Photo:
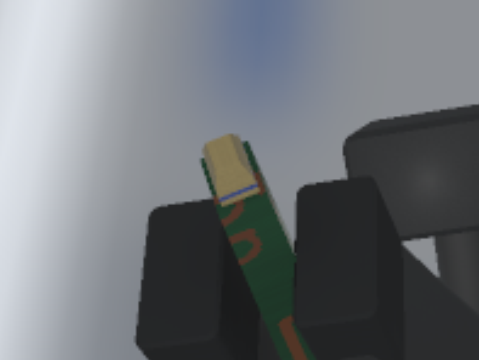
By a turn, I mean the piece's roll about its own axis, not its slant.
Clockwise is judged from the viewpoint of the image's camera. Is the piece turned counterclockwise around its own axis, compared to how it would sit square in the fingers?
Yes
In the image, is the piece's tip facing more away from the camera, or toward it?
Toward
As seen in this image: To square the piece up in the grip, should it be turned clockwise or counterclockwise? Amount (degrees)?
19 deg clockwise
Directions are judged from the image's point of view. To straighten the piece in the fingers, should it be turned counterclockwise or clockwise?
Clockwise
